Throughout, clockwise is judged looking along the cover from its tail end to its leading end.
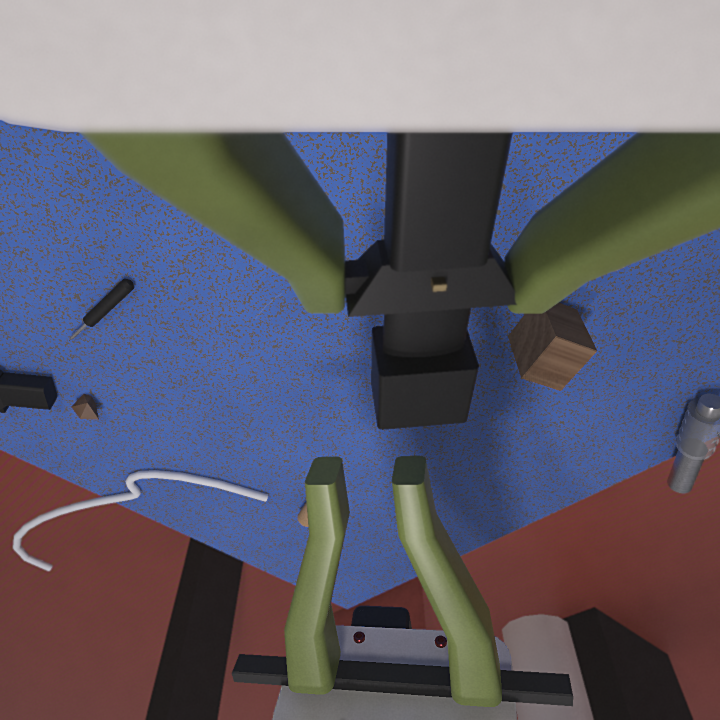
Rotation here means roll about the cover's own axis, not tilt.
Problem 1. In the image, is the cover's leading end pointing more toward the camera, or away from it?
away
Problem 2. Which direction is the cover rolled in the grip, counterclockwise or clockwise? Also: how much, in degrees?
5° counterclockwise
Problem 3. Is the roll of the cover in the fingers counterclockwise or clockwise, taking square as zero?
counterclockwise
